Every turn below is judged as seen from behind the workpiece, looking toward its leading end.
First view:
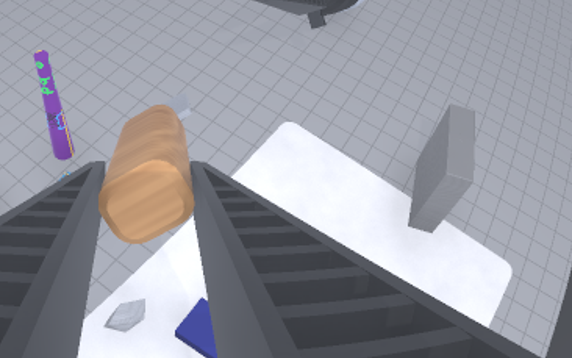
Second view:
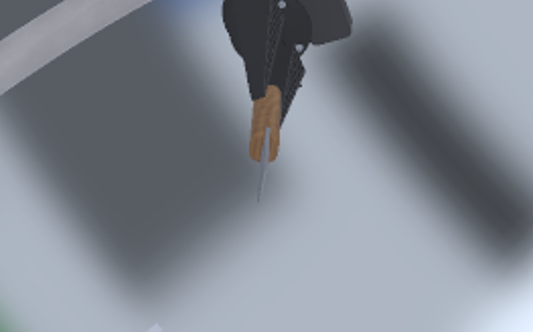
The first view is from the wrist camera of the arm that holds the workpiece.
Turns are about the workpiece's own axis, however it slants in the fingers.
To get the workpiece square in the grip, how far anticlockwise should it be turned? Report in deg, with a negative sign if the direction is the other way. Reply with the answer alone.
-31
